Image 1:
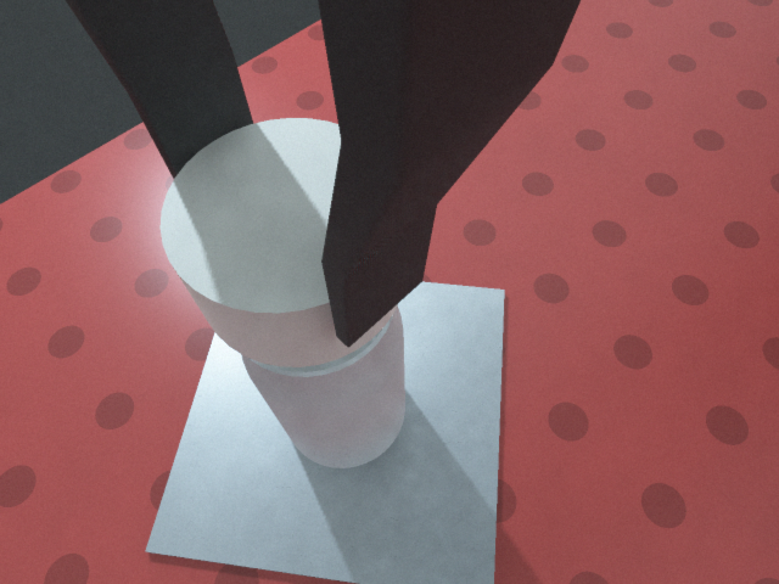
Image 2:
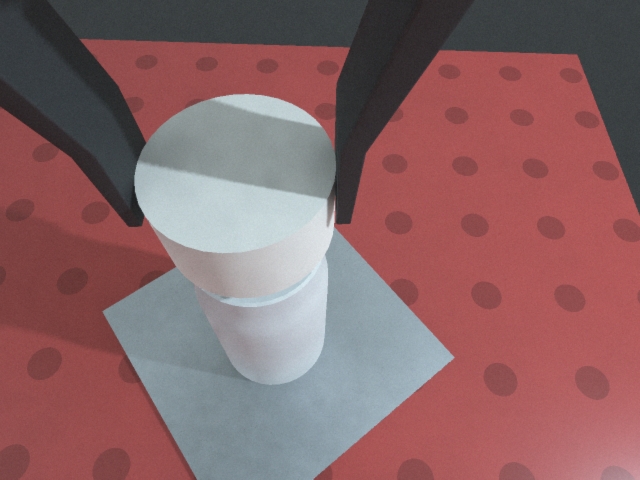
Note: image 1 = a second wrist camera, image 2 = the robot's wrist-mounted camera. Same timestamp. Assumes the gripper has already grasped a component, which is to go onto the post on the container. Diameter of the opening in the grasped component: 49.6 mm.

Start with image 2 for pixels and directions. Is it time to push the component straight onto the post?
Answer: Yes. It's lined up and straight, so slide it straight on.
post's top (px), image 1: x=310, y=294
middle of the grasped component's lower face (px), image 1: x=302, y=272
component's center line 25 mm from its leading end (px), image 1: x=287, y=213
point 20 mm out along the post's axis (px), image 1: x=297, y=255
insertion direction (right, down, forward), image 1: [0.03, 0.50, 0.86]
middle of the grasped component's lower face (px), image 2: x=250, y=220
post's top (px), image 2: x=254, y=240
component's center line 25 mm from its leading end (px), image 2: x=237, y=172
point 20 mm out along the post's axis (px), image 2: x=247, y=207
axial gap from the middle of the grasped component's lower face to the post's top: 12 mm
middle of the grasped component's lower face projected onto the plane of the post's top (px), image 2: x=254, y=240
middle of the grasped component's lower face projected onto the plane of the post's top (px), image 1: x=309, y=295
